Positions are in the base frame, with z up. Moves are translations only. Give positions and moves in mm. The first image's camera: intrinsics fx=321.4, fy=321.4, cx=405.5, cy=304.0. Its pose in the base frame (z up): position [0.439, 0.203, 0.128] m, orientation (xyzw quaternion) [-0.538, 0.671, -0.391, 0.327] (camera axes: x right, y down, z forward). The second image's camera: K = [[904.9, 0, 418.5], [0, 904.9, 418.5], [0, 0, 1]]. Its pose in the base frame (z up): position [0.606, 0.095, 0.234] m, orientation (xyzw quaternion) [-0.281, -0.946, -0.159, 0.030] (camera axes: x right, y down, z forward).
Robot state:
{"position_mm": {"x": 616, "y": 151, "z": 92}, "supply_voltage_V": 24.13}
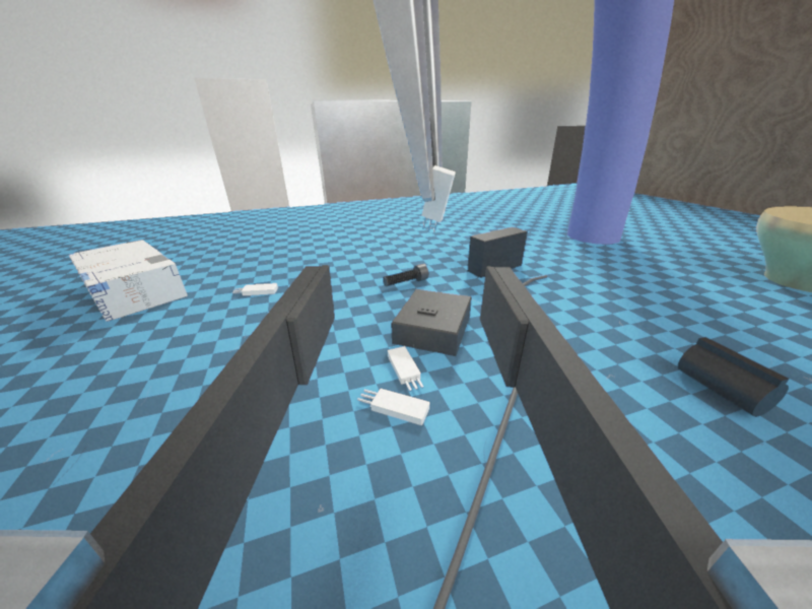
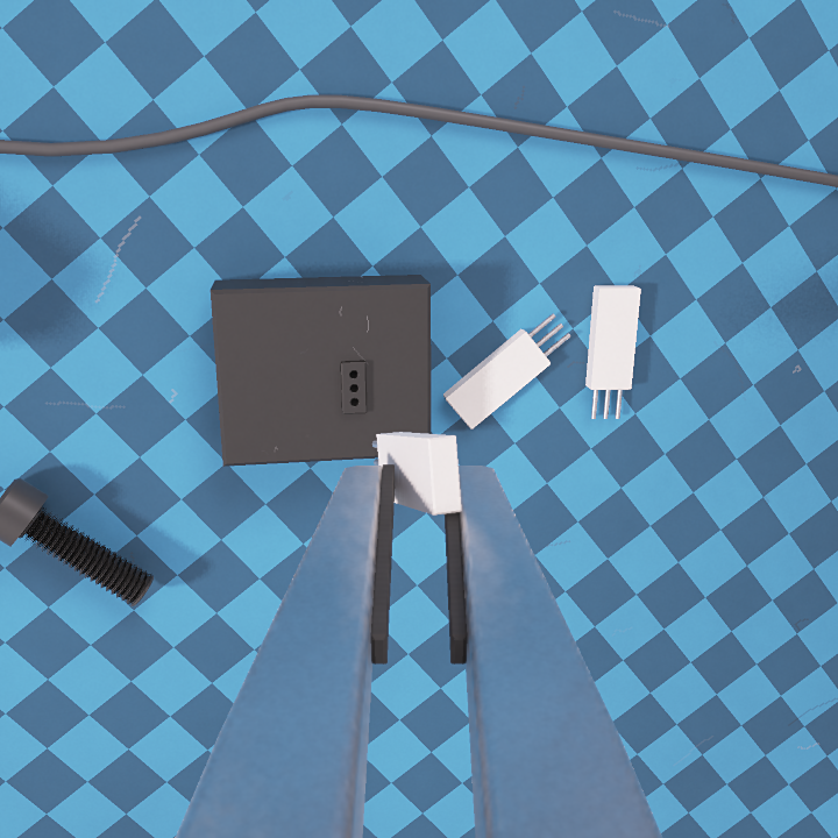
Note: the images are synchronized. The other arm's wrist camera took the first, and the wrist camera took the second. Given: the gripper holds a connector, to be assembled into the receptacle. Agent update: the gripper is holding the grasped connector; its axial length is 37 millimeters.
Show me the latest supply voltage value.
24.13 V
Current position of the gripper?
{"x": 616, "y": 151, "z": 92}
